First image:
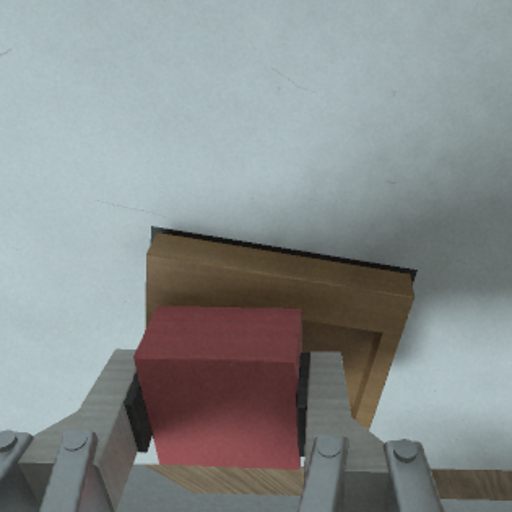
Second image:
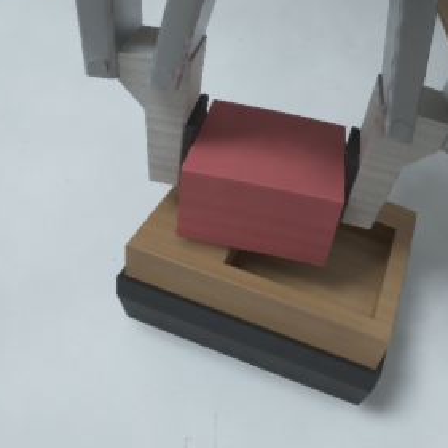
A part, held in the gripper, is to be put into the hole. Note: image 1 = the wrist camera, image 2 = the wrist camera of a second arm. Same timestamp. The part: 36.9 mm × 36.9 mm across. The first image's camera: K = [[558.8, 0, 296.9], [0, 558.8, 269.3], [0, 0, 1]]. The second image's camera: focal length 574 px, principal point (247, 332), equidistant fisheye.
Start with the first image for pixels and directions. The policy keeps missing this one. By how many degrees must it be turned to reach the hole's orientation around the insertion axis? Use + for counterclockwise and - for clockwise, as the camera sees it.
-11°
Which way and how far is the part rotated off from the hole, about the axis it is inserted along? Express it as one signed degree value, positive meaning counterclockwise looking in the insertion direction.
+11°
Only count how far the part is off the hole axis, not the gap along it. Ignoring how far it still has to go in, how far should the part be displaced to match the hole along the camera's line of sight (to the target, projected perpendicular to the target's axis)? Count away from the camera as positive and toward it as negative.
+4 mm
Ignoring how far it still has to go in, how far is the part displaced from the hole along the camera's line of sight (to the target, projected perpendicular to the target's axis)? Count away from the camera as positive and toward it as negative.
-4 mm
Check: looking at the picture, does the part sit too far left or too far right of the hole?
Too far left
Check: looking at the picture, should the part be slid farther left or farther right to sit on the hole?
Farther right
